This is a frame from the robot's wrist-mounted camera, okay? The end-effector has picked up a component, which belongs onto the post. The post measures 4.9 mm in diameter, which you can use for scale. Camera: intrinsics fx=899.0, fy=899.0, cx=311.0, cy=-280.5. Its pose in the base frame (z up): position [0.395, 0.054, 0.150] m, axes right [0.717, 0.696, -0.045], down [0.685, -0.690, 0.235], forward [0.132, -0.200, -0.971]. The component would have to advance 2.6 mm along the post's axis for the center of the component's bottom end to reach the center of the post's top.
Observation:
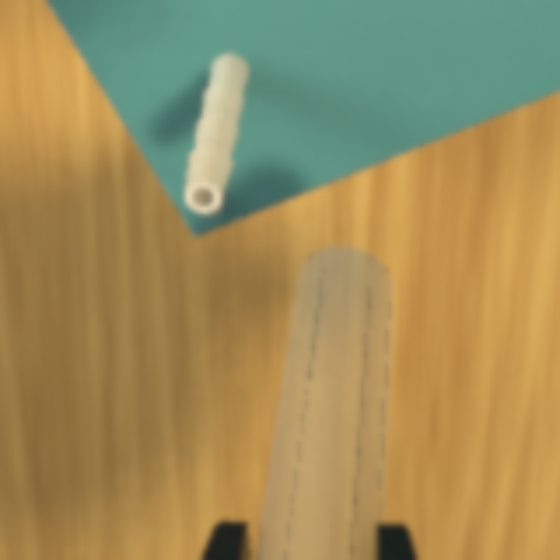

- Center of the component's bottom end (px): (346,279)
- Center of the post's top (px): (203,197)
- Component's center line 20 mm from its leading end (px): (324,493)
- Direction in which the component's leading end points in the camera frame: [0.13, -0.31, 0.94]
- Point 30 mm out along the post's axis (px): (137,500)
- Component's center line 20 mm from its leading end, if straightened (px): (344,480)
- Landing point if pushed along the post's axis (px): (346,260)
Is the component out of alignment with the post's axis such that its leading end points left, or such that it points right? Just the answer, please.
Right
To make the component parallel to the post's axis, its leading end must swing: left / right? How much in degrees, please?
Left, 4 deg
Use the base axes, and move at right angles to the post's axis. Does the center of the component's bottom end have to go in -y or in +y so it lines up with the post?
-y
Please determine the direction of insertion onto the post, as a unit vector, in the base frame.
[0.00, 0.00, -1.00]
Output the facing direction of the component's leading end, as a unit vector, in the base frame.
[0.00, 0.12, -0.99]
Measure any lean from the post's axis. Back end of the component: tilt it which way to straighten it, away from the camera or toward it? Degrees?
Toward the camera, 5°
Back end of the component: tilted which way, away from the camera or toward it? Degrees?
Away from the camera, 5°
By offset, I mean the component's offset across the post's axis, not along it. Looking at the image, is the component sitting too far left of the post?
No
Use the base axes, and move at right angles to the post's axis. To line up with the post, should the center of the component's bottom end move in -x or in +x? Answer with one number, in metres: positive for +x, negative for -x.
-0.0162
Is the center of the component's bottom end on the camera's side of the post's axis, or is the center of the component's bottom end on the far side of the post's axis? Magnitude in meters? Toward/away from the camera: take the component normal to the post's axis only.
Far side, 0.0058 m
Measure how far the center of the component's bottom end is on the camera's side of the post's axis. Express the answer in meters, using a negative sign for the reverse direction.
-0.0058
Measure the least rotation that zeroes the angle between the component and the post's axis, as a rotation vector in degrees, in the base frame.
[-7, 0, 0]
